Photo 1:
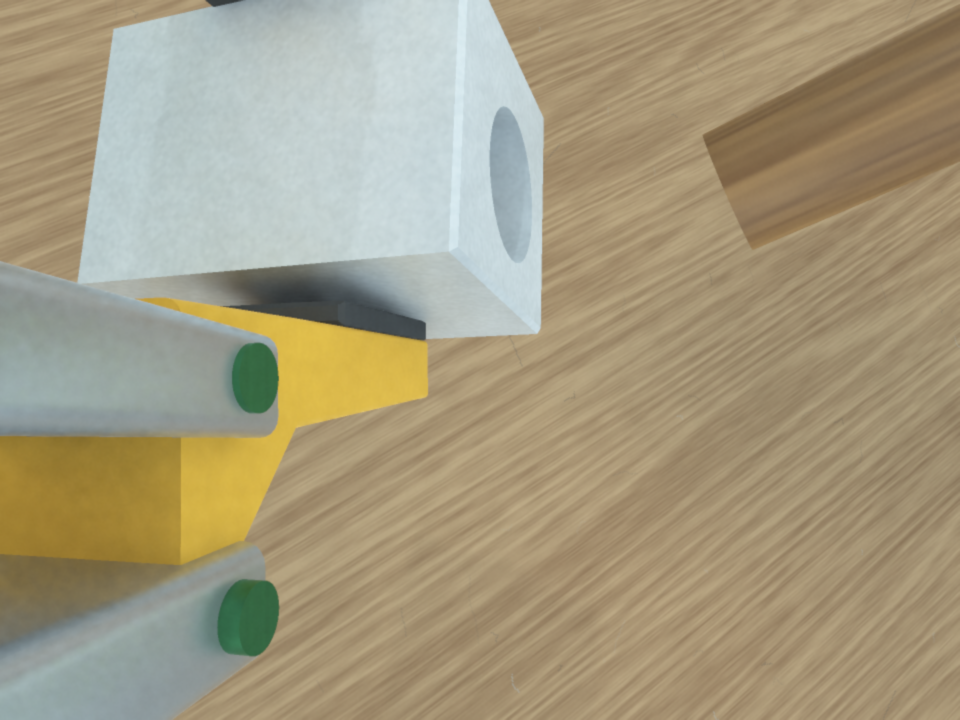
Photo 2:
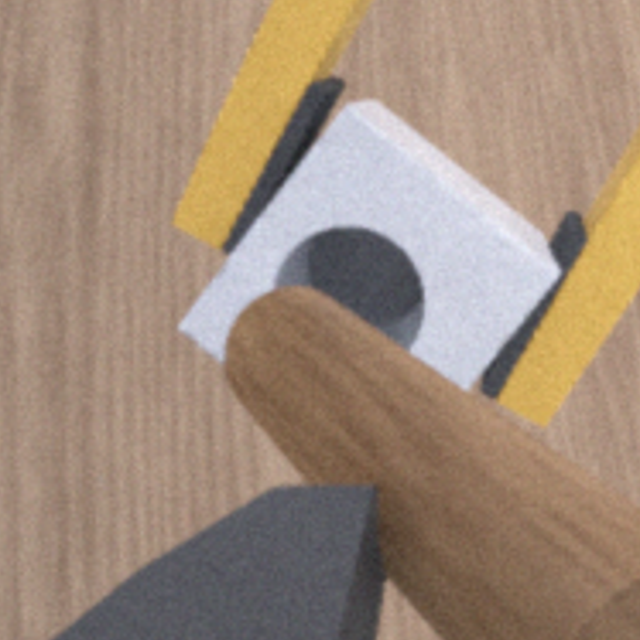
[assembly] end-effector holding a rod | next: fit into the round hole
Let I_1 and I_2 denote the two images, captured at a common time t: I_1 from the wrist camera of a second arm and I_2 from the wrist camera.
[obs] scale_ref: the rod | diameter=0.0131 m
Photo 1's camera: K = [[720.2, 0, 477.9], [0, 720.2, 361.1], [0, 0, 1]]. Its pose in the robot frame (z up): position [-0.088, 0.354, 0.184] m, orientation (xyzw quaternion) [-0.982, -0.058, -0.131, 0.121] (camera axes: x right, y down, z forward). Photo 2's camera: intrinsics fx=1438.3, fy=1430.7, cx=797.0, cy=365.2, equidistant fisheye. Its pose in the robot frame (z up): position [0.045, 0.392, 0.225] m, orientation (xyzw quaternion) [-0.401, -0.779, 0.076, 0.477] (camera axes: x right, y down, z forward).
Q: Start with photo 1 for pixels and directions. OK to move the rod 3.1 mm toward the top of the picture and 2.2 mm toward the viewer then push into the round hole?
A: Not yet. Tilt the rod's tail end 20 deg toward the bottom of the picture and 3 deg away from the viewer, pivoting on its tip. Then make that move, and slide it straight in.
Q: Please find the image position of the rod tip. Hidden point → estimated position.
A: (728, 192)
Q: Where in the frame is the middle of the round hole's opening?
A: (513, 186)
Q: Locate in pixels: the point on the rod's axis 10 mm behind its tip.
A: (827, 146)
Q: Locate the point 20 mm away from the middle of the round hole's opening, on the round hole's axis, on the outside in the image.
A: (701, 164)
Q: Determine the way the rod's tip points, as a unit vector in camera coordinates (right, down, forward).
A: [-0.84, 0.36, 0.41]
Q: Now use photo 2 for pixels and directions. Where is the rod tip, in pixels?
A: (291, 355)
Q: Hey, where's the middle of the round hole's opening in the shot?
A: (348, 303)
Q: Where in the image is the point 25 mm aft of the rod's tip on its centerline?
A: (365, 423)
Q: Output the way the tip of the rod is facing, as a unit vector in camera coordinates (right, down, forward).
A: [-0.55, -0.22, 0.81]
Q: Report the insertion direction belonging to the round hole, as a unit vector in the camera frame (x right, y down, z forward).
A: [-0.22, -0.19, 0.96]
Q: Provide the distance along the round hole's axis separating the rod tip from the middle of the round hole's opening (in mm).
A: 22.5
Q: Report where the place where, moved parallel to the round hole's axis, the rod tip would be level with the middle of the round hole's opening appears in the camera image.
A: (316, 316)
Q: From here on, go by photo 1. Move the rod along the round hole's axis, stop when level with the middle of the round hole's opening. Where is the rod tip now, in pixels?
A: (520, 213)
